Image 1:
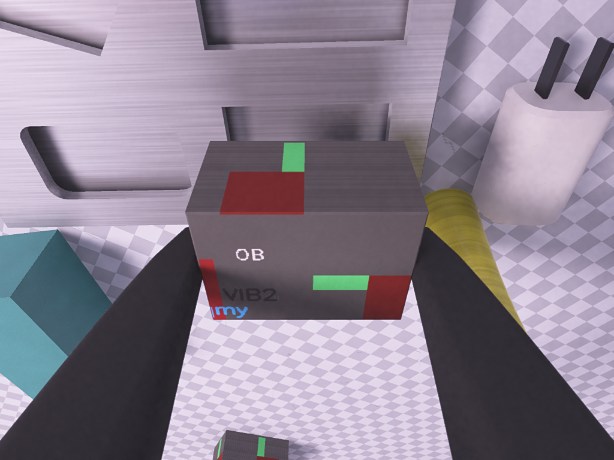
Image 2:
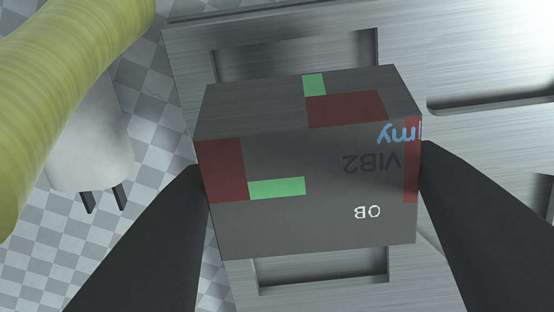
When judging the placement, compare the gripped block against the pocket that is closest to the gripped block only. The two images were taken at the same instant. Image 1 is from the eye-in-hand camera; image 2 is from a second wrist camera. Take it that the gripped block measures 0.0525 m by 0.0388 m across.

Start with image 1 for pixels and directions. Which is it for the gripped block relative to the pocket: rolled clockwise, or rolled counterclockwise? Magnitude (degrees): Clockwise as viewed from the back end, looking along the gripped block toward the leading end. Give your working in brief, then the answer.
Across its leading end, its midline runs from [220, 196] to [393, 196]
Matched to the pocket, that would run from [220, 198] to [393, 195]
So it's rolled about 1° clockwise
Answer: clockwise, 1°

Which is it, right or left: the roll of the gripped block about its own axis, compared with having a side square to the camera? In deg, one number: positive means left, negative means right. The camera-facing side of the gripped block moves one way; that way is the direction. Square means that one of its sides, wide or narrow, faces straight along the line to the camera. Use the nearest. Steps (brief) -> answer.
Across its leading end, its midline runs from [220, 196] to [393, 196]
Square to the camera, that would run from [220, 196] to [393, 196]
So it's rolled about 0°
Answer: 0

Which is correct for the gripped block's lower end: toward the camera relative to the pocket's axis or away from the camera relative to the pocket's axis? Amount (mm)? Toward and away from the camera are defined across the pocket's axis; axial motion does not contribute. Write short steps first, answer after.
Image 1: leading end at [307, 196], pocket at [308, 160]
Image 2: leading end at [304, 133], pocket at [299, 96]
Let g be the gap along the axis, d the offset away from image 1's camera, and s the offset to the right in image 1
s ≈ -0.4 mm
In image 1 it looks 11.0 mm out along the axis: 0.52 g + 0.85 d = 11.0
In image 2 it looks 11.3 mm out along the axis: 0.44 g - 0.9 d - 0.01 s = 11.3
Solving: g = 23.2 mm, d = -1.2 mm
Answer: toward, 1.2 mm

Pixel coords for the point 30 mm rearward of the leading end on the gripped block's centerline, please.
[307, 270]

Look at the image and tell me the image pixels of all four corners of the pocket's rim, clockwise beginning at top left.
[221, 106], [392, 103], [380, 204], [238, 207]

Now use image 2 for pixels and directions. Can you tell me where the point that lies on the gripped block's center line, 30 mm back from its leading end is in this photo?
[312, 192]

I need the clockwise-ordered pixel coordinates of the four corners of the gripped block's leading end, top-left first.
[206, 83], [393, 63], [391, 177], [229, 193]

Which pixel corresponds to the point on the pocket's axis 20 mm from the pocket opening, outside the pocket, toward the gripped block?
[302, 124]

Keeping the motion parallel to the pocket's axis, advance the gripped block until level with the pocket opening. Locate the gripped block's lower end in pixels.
[300, 99]

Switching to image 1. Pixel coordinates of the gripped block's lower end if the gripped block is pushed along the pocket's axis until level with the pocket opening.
[307, 157]
